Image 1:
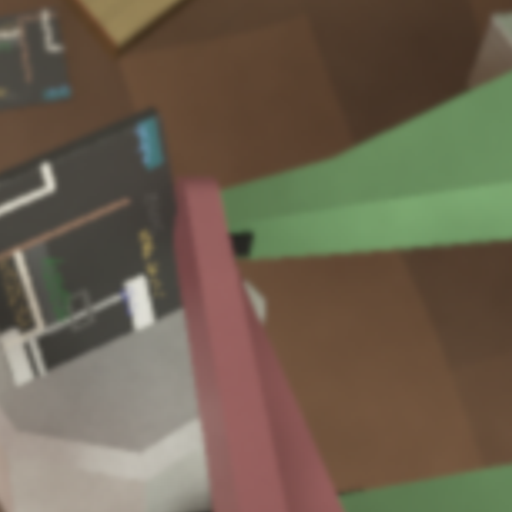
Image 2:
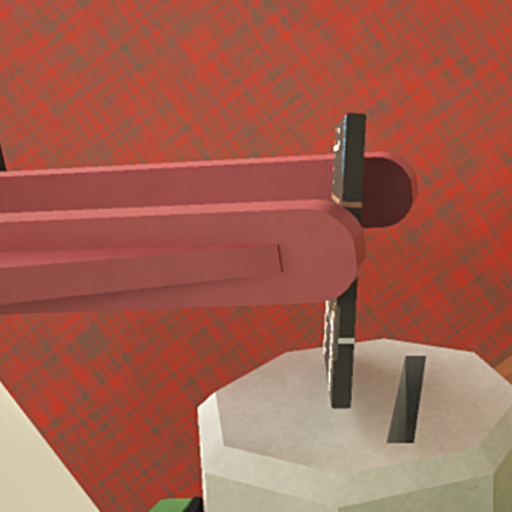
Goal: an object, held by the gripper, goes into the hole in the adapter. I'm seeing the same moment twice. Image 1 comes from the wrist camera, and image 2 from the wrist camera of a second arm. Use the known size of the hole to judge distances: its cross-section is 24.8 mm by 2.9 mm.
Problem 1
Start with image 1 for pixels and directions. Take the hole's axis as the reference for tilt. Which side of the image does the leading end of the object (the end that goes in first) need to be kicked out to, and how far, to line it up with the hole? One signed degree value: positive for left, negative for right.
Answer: 8°
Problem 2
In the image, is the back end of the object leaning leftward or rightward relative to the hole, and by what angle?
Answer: Leftward, 8°
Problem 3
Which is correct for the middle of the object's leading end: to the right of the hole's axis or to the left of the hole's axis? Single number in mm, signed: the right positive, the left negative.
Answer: 1
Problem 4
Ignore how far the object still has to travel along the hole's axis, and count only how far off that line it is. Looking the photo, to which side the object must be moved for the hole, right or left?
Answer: Left
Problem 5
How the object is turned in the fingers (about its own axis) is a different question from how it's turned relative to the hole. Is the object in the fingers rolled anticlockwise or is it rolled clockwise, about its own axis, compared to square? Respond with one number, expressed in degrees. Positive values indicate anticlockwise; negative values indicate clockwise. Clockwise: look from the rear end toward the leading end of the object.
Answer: 20
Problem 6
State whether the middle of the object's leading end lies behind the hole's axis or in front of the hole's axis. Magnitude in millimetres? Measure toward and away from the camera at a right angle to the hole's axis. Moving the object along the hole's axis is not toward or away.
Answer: 9 mm in front
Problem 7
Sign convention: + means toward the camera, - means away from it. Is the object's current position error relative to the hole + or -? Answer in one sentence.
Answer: The error is +.
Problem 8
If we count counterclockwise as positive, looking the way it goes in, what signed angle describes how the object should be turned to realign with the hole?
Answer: -13°
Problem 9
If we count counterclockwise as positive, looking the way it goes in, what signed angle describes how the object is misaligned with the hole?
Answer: 13°
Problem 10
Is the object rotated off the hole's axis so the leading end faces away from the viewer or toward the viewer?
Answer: toward
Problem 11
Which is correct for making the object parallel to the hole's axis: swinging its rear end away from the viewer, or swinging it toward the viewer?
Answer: toward
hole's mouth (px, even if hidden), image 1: x=96, y=285
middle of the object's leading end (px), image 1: x=103, y=339
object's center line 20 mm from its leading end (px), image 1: x=74, y=230
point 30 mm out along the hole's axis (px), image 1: x=90, y=120
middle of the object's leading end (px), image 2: x=335, y=377
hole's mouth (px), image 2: x=409, y=393
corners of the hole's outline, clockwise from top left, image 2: x=405, y=355, x=426, y=355, x=414, y=443, x=386, y=443
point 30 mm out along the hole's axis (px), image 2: x=405, y=149
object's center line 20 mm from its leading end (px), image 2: x=343, y=217
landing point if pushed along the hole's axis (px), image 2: x=335, y=389
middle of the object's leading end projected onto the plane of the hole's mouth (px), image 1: x=103, y=346
